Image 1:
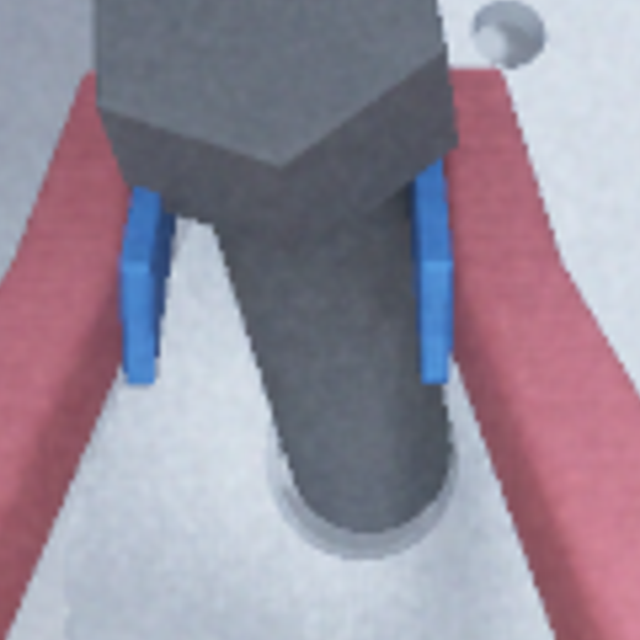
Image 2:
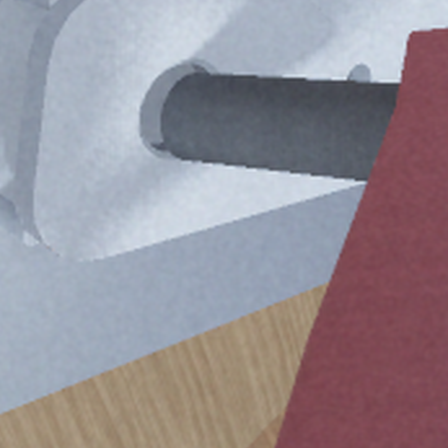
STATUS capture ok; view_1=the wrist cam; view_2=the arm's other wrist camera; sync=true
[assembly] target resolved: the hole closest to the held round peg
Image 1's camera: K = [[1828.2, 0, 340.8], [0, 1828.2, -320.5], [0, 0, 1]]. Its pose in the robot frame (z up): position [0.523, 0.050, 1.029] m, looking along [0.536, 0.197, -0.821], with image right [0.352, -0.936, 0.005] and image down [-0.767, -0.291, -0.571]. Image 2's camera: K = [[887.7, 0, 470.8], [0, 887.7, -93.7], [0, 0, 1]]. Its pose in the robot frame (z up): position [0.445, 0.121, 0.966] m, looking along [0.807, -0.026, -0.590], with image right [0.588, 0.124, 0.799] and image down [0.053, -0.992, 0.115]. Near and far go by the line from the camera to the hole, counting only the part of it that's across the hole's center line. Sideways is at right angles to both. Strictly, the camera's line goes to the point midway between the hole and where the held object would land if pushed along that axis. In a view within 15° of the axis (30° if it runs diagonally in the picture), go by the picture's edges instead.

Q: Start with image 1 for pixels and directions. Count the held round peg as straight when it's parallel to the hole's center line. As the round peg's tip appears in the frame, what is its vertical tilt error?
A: Tip tilted down
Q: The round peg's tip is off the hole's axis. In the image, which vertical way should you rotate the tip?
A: Up
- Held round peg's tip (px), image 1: (370, 448)
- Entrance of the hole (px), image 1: (361, 454)
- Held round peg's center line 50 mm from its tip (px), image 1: (318, 228)
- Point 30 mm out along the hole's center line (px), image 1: (365, 389)
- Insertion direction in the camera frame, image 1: [0.00, 0.57, 0.82]
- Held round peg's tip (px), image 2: (193, 116)
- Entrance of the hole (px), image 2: (183, 108)
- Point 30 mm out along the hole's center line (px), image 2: (274, 146)
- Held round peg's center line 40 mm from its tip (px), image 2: (342, 128)
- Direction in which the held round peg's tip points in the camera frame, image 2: [-0.88, 0.05, 0.47]
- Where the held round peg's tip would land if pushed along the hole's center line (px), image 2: (184, 112)
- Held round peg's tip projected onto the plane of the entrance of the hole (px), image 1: (369, 454)
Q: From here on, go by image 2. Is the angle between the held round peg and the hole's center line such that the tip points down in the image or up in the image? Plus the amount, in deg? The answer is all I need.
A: Down, 12°
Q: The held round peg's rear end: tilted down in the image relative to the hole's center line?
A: No
